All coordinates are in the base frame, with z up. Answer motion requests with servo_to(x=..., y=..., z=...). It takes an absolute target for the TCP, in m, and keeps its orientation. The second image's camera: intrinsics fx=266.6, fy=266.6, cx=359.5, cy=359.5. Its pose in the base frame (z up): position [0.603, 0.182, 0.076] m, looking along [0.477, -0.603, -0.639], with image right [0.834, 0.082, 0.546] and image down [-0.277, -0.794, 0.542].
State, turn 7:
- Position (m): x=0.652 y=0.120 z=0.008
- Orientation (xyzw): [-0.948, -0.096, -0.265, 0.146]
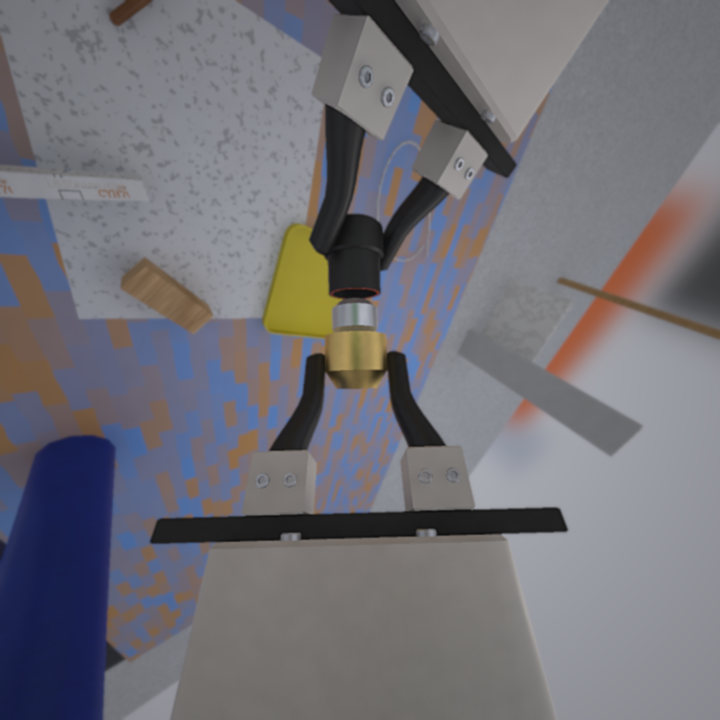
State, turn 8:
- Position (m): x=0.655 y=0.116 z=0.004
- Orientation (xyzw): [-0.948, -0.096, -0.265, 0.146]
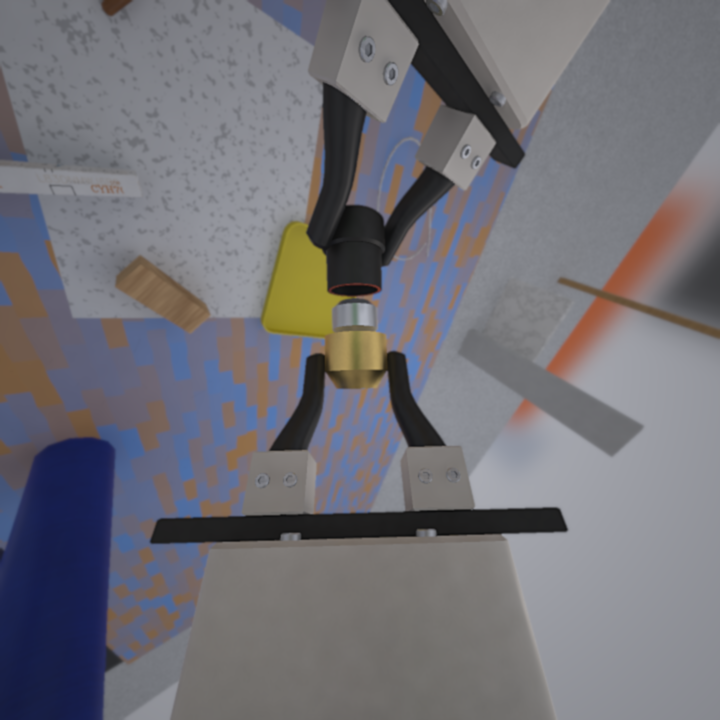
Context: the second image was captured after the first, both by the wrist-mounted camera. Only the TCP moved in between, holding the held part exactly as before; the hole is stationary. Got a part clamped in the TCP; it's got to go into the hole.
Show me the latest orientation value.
[-0.948, -0.096, -0.265, 0.146]
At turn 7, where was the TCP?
x=0.652 y=0.120 z=0.008
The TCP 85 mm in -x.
servo_to(x=0.570, y=0.116, z=0.004)
